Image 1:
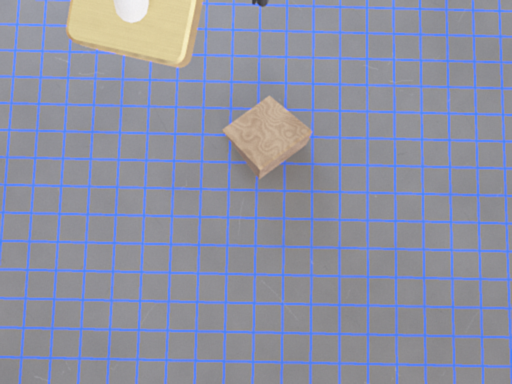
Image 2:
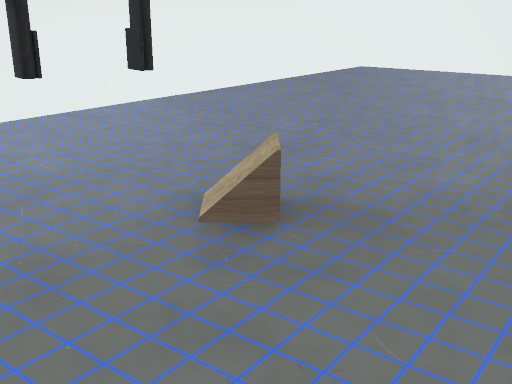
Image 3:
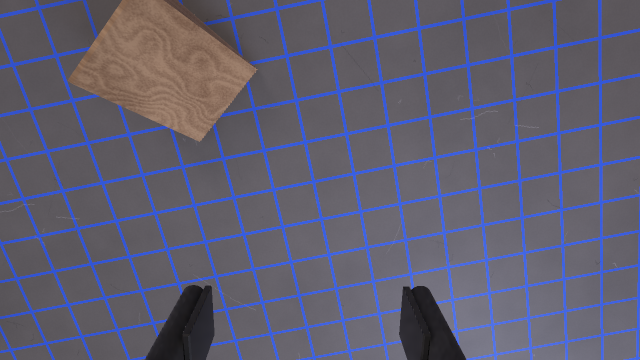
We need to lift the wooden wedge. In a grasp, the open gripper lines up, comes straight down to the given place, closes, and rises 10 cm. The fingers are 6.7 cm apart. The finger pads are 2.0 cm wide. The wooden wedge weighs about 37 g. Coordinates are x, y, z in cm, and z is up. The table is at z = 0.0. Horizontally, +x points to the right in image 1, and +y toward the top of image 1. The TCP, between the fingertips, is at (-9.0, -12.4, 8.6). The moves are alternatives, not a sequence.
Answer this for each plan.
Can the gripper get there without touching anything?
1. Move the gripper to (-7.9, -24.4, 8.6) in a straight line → Yes
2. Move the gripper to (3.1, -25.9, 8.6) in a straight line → Yes
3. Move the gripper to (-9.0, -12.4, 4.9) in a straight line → Yes
